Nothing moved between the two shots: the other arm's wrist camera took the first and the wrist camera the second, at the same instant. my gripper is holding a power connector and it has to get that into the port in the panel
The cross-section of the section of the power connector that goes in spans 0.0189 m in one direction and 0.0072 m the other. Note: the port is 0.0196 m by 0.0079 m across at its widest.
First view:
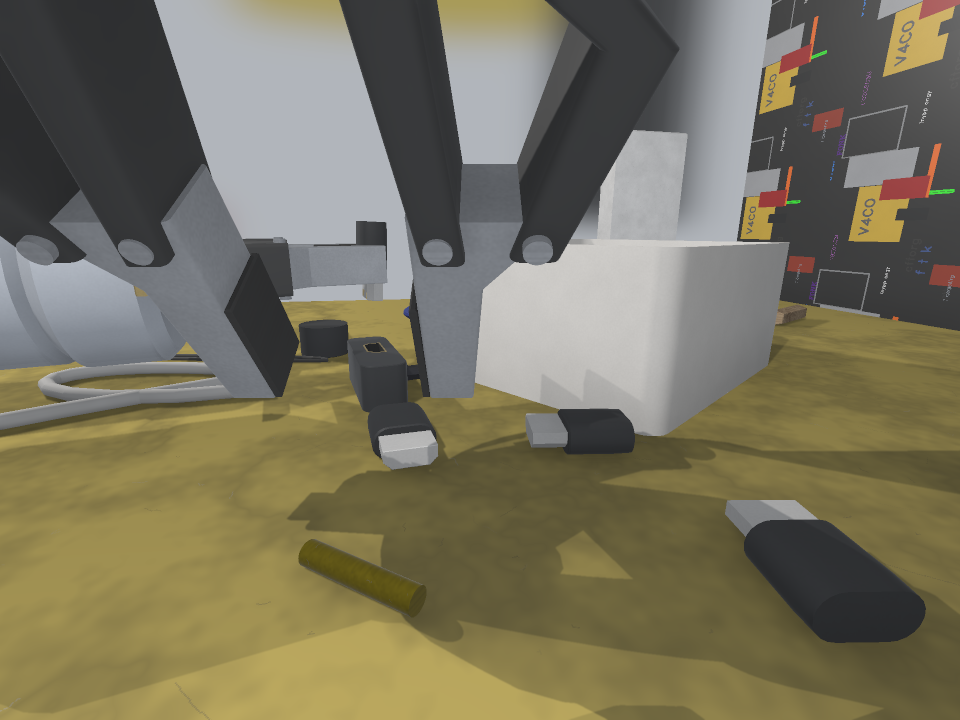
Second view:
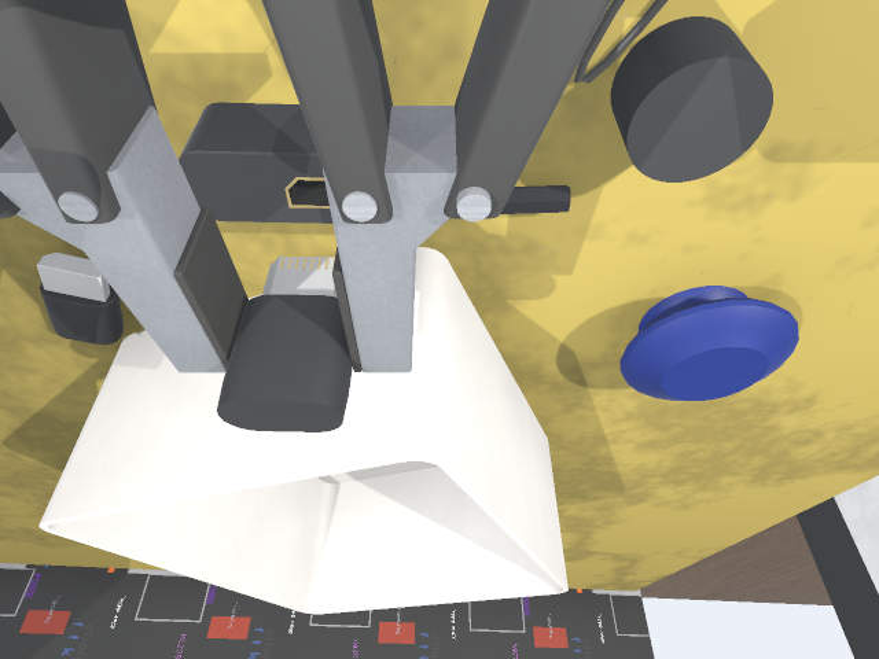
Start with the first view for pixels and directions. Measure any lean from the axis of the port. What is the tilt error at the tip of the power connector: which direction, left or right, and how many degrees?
Left, 2°
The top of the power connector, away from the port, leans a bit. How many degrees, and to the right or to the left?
2° to the right
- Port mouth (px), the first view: (374, 347)
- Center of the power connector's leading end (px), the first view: (371, 298)
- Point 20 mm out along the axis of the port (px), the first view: (372, 309)
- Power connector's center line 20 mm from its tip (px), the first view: (371, 257)
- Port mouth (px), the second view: (327, 193)
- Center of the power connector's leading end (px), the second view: (313, 267)
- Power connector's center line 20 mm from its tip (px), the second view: (297, 340)
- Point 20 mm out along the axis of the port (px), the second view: (316, 248)
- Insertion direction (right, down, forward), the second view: [0.00, -0.79, 0.61]
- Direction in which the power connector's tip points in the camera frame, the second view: [0.02, -0.81, 0.58]
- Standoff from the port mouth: 26 mm
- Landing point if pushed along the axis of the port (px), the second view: (327, 194)
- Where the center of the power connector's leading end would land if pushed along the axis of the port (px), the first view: (374, 347)
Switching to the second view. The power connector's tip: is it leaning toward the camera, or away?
toward
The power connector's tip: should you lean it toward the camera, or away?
away
